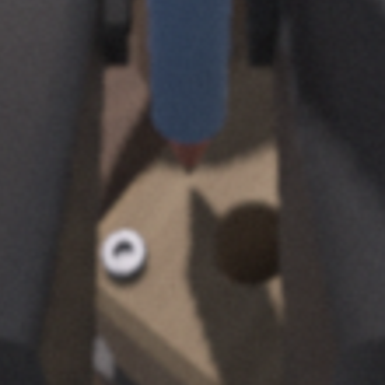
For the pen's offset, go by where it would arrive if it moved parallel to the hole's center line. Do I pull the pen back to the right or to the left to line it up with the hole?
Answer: right

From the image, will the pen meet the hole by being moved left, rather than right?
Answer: No

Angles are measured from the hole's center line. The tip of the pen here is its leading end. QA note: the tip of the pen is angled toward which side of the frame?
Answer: Left

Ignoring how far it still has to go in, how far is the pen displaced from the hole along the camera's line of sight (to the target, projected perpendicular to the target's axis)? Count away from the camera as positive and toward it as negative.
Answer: +8.9 mm

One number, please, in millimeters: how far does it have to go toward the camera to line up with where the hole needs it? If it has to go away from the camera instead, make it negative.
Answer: +8.9 mm
